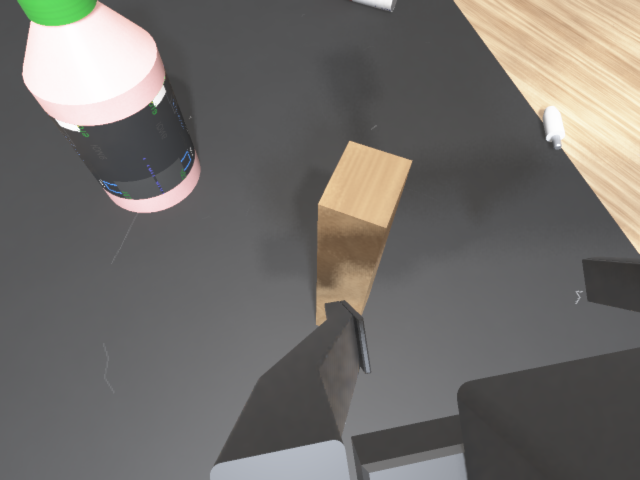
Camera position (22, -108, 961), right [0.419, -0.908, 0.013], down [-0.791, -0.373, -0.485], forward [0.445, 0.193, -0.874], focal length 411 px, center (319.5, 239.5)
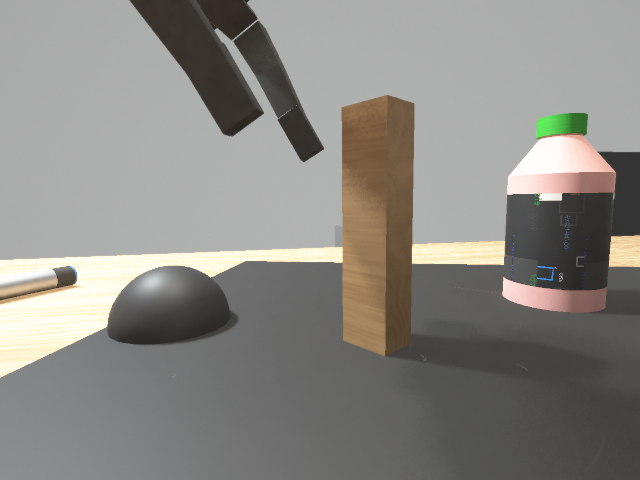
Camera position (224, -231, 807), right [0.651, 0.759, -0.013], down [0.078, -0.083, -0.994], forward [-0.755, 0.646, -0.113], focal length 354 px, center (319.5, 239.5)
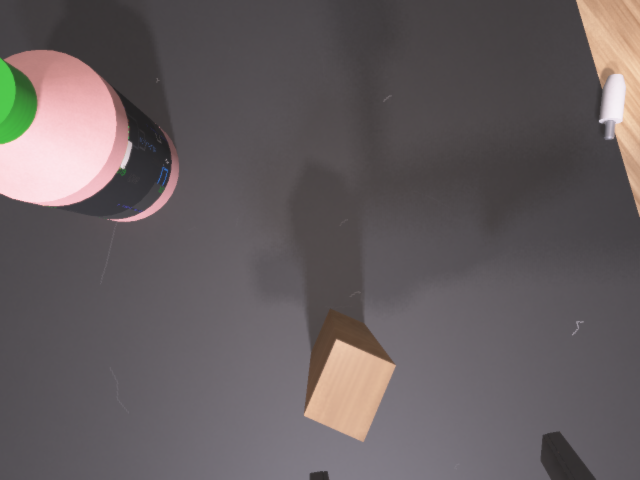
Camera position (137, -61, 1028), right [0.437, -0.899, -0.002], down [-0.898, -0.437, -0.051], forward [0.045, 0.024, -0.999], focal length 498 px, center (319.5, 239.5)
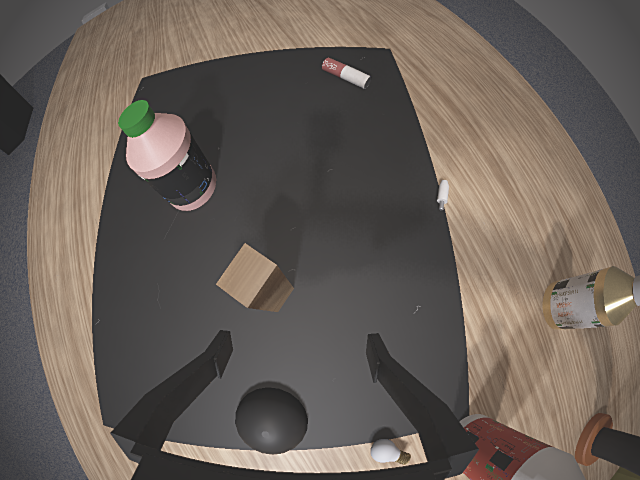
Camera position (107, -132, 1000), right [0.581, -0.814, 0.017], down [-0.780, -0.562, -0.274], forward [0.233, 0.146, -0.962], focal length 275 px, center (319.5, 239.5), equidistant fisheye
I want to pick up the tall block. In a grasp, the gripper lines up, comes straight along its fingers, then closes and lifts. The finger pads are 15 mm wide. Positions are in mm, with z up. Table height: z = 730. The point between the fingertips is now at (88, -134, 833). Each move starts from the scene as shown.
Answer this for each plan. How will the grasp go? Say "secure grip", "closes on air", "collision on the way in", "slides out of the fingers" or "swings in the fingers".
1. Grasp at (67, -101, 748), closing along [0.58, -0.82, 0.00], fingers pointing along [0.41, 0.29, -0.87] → closes on air
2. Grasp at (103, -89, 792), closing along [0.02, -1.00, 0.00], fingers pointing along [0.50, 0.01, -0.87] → secure grip
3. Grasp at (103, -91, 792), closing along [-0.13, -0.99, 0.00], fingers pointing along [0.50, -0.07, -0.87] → secure grip
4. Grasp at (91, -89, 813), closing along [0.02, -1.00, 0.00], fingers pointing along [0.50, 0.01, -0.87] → secure grip
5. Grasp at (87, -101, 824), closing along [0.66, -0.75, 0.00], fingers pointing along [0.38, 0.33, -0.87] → slides out of the fingers
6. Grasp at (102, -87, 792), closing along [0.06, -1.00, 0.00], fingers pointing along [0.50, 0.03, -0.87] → secure grip
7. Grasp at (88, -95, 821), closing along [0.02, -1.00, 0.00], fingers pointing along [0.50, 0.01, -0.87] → secure grip
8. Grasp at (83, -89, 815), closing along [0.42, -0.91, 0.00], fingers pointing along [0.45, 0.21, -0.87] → slides out of the fingers
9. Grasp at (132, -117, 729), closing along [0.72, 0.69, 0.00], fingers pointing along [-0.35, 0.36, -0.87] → collision on the way in
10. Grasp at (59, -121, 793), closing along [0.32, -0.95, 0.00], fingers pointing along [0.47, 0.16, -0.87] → closes on air
